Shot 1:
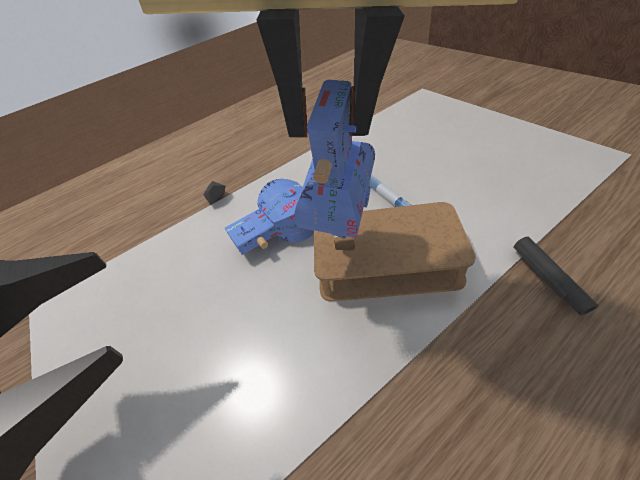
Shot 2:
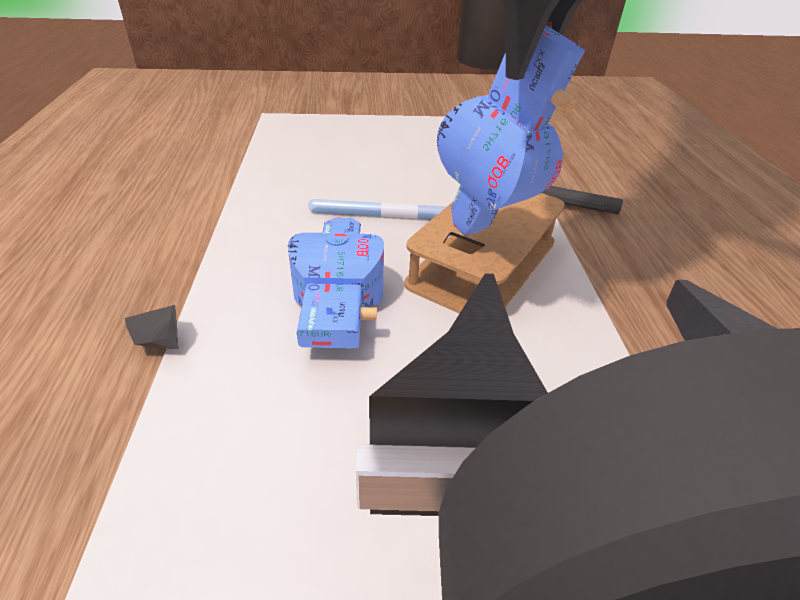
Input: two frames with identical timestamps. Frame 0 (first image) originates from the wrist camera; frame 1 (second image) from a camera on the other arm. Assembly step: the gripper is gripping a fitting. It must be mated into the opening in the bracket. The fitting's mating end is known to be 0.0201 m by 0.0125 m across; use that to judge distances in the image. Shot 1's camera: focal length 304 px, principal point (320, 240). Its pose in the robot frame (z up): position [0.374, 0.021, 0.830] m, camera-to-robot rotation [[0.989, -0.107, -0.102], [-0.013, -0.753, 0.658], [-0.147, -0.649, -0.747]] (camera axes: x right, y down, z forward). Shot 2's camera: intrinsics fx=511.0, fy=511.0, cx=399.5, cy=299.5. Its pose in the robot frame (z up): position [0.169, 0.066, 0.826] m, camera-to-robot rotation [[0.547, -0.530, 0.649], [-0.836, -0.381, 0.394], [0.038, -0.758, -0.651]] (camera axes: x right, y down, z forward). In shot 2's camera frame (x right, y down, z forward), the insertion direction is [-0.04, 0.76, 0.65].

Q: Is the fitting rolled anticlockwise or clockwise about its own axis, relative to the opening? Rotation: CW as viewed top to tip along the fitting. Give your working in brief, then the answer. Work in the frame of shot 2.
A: Across its tip, its midline runs from (456, 222) to (470, 235)
Matched to the opening, that would run from (454, 223) to (472, 234)
So it's rolled about 17° clockwise
=> Clockwise
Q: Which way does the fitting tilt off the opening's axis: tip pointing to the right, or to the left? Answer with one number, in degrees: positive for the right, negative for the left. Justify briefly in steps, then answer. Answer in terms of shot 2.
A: Tip at (463, 228)
50 mm back along its center line: (504, 138)
If it were straight, that would be at (477, 129)
The difference has a component of 28.0 px to the right
At about 2.36 px/mm, that's 28.0 / 2.36 = 11.9 mm
Its top leans asin(11.9 / 50) = 14° that way, so its tip points to the left
=> -14
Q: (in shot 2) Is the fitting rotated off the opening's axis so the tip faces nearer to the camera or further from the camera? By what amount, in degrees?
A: 3 degrees further
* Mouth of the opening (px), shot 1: (344, 239)
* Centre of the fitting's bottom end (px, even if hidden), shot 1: (340, 229)
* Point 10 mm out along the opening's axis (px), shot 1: (342, 228)
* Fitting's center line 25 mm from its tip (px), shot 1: (338, 207)
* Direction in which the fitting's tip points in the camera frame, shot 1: [0.10, 0.45, 0.89]
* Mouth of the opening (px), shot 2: (462, 243)
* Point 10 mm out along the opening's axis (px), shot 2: (464, 226)
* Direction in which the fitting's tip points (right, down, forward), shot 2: [-0.26, 0.67, 0.70]
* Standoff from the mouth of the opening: 9.7 mm
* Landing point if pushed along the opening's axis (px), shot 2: (461, 245)
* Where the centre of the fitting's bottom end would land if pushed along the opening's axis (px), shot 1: (341, 239)
